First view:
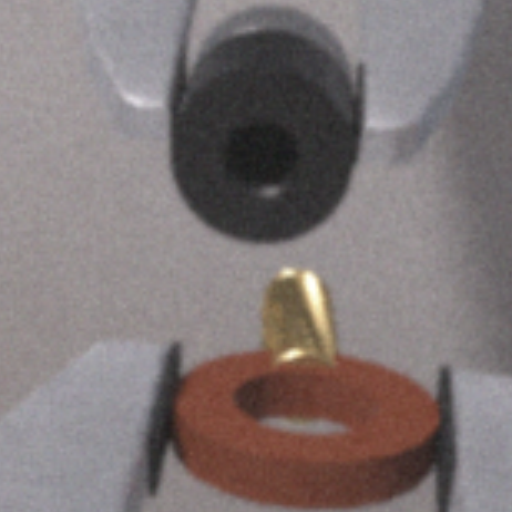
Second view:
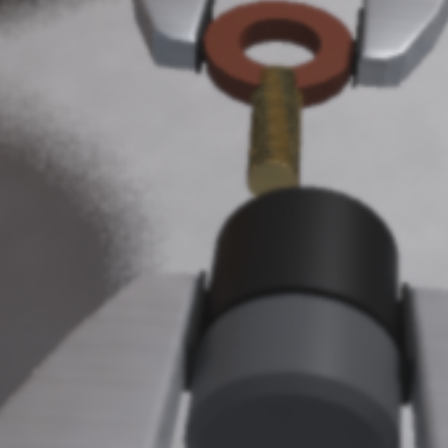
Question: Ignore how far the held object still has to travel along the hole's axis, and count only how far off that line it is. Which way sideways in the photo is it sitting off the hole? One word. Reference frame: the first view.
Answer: right
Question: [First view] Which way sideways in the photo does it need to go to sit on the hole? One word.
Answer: left
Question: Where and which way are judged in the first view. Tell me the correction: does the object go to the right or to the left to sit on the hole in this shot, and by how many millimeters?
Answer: To the left, 6 millimeters
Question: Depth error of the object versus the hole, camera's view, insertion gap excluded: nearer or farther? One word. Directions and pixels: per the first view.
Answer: farther
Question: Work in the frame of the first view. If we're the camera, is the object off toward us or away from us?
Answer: away from us
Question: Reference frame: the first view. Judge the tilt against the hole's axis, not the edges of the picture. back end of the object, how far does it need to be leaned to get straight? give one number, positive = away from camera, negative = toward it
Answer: +5°
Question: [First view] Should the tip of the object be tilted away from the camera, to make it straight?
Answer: No
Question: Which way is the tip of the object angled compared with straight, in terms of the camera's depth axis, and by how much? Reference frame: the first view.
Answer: Away from the camera, 5°
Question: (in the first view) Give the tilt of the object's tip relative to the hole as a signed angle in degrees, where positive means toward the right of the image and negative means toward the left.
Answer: -2°
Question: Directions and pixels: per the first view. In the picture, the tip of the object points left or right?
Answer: left
